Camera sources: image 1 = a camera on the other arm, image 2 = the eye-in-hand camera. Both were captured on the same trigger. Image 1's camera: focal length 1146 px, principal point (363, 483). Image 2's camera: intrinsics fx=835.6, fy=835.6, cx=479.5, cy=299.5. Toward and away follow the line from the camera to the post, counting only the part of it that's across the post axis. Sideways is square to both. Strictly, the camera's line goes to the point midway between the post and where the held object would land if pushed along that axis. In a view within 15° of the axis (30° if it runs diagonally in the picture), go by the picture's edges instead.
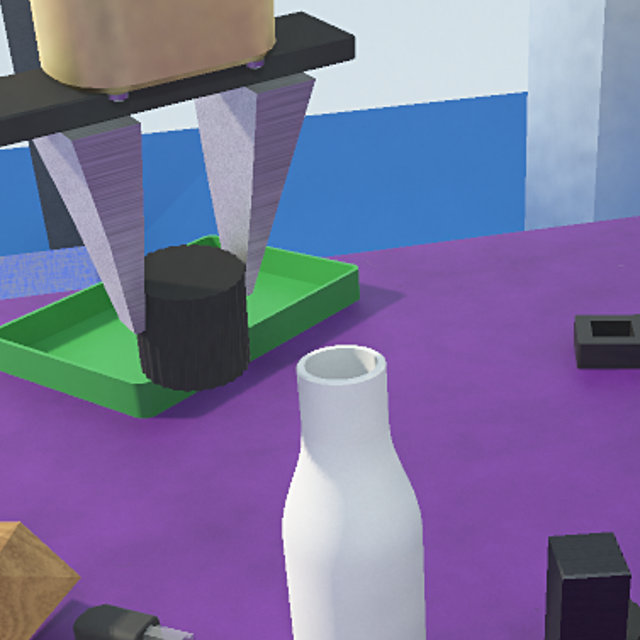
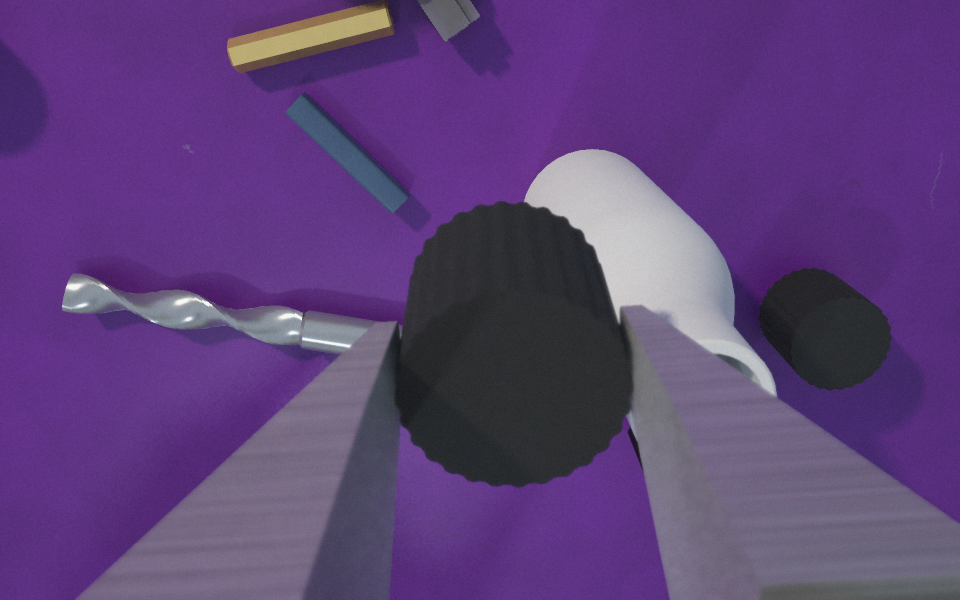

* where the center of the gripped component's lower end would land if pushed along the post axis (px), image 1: (196, 368)

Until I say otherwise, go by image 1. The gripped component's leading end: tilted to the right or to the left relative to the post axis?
left

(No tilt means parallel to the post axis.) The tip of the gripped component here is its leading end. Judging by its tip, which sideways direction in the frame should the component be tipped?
Right
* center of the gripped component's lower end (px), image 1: (195, 360)
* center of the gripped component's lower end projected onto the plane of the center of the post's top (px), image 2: (505, 286)
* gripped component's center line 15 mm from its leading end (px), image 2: (510, 344)

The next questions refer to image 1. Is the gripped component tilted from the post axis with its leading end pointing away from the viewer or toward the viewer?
away

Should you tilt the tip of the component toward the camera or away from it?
toward

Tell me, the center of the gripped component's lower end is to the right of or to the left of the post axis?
left

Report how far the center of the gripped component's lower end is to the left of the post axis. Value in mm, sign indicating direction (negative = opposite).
38.4
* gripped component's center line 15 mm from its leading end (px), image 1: (190, 311)
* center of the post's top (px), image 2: (703, 408)
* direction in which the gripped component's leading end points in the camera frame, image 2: [0.00, -0.48, 0.88]
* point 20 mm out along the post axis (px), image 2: (743, 475)
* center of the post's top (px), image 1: (340, 363)

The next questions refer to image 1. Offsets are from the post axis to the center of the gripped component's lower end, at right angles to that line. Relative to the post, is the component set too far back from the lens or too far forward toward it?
Too far back from the lens, 5.5 mm.
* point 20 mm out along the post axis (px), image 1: (336, 292)
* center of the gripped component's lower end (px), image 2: (506, 291)

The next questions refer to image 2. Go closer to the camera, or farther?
Farther.

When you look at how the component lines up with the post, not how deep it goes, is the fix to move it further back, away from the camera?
Yes
